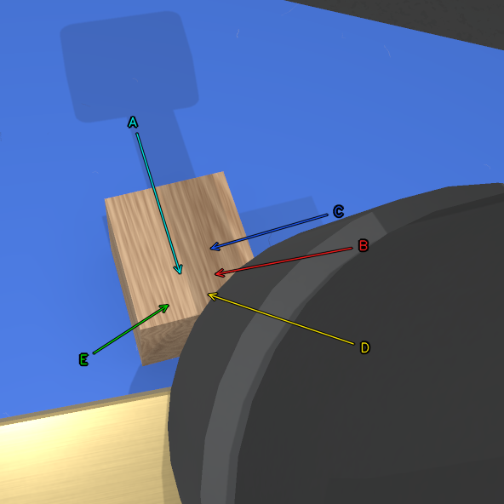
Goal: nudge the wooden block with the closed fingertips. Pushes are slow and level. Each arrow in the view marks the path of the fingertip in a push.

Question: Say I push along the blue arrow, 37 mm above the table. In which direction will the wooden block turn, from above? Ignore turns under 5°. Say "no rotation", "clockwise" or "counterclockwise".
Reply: no rotation
